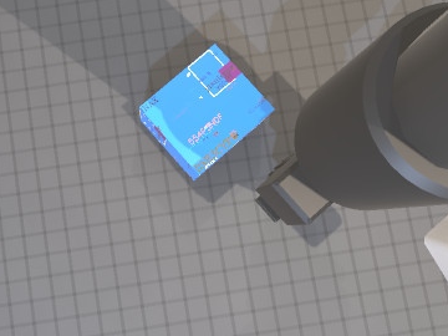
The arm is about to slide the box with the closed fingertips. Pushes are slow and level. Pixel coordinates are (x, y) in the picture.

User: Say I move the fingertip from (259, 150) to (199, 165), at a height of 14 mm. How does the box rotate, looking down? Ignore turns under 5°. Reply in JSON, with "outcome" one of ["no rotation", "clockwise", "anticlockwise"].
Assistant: {"outcome": "clockwise"}
